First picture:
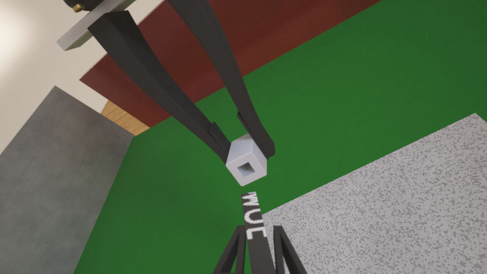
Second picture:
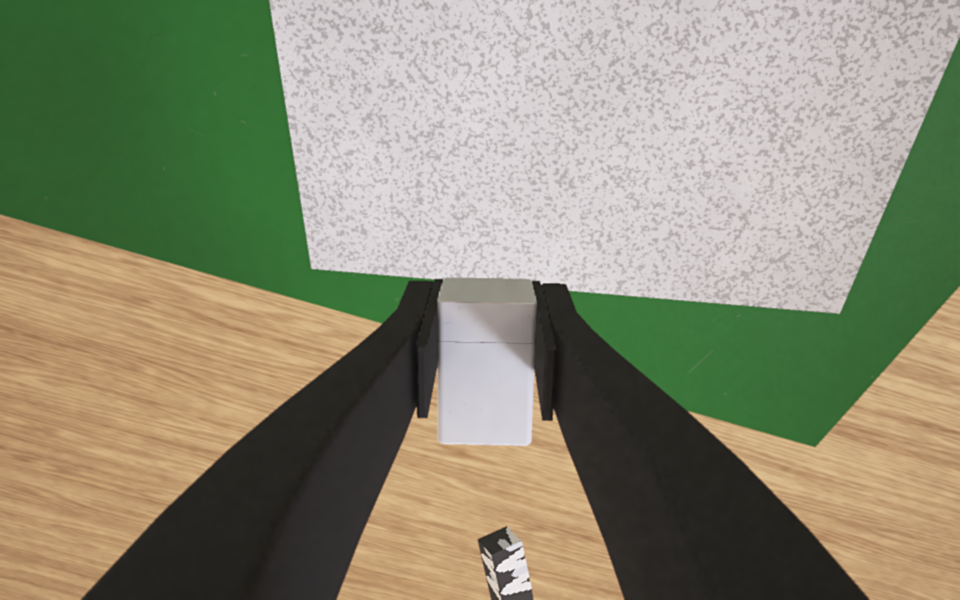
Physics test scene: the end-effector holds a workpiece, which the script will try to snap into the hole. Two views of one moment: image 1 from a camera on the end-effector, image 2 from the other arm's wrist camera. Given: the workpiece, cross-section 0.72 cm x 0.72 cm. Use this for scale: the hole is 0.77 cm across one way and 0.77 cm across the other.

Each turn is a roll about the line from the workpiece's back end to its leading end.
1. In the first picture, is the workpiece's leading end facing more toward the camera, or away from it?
away
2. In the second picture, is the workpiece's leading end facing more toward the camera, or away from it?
toward
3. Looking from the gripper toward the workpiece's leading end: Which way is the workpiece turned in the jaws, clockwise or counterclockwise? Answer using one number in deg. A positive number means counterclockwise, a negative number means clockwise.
5.5
